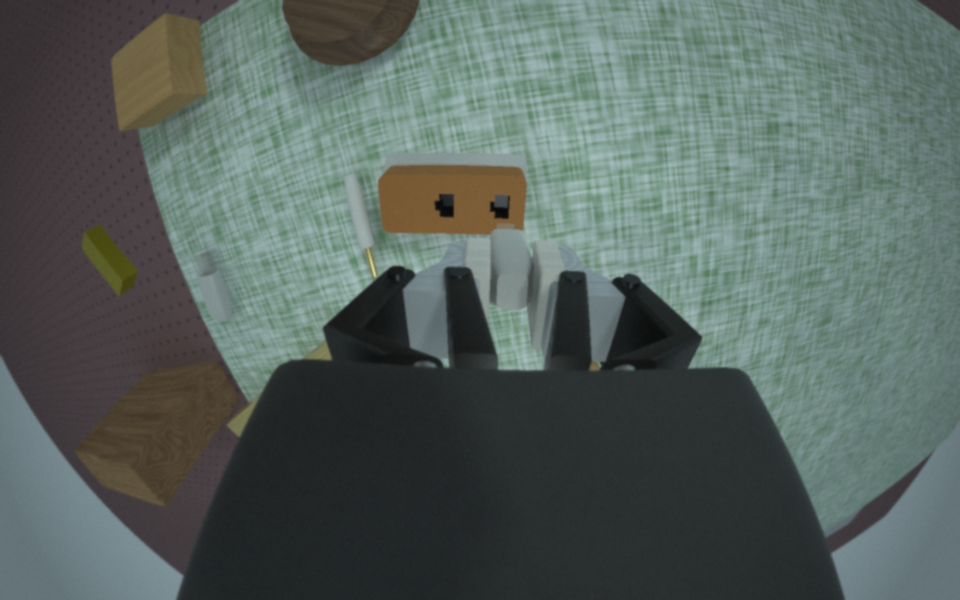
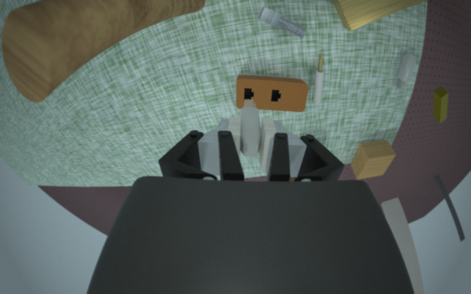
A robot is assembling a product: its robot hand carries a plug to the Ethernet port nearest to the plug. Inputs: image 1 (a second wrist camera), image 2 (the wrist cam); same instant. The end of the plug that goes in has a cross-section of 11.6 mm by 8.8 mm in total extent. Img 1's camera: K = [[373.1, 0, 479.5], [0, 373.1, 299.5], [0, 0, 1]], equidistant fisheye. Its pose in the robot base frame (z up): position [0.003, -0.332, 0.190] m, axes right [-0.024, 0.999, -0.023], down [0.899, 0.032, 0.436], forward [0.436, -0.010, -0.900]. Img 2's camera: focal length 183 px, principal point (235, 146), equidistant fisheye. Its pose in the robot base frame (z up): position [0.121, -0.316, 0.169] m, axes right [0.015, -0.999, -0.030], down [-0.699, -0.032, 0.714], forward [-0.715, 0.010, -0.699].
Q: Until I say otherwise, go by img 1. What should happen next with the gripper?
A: Swing the plug's rear end 8 degrees away from the camera, pivoting on its tip. Shift the plug 1.1 mm towards the camera. Then guide it straight in.
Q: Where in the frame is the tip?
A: (505, 237)
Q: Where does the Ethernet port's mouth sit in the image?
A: (502, 207)
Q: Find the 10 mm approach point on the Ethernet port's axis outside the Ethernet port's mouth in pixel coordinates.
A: (502, 215)
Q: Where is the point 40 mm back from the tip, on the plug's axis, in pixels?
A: (510, 279)
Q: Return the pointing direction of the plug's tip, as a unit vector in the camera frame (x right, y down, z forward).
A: [0.02, -0.46, 0.89]
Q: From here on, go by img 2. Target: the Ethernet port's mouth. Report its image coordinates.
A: (247, 94)
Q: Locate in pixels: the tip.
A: (248, 105)
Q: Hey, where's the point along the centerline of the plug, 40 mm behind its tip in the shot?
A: (250, 139)
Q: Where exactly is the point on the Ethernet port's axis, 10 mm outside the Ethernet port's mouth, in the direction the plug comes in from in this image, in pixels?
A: (248, 98)
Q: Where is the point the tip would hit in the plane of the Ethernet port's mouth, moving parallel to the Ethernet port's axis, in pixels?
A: (247, 93)
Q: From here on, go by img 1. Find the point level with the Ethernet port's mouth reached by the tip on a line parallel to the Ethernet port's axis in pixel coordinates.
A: (503, 209)
